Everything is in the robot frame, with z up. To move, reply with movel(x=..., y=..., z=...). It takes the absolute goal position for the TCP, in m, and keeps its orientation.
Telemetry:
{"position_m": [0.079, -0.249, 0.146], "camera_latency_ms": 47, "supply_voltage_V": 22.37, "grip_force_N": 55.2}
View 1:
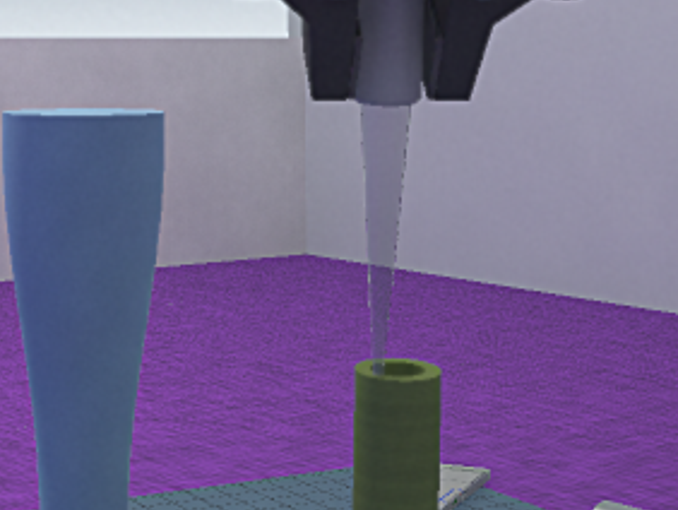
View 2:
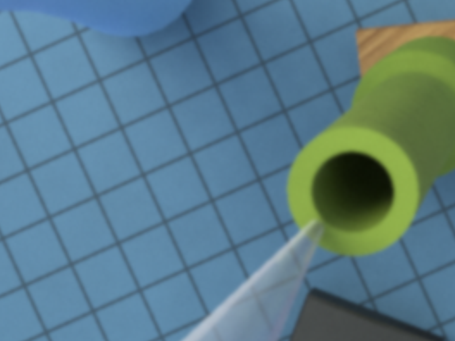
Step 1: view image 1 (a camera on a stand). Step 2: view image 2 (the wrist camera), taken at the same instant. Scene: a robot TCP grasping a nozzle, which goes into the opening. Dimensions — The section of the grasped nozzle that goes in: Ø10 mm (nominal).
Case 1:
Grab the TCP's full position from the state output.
[0.079, -0.249, 0.146]

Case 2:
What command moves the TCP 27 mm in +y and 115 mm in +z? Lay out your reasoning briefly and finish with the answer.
Now at [0.079, -0.249, 0.146]
Move by [0.000, 0.027, 0.115]
x: 0.079 + 0.000 = 0.079
y: -0.249 + 0.027 = -0.222
z: 0.146 + 0.115 = 0.261
Final answer: movel(x=0.079, y=-0.222, z=0.261)
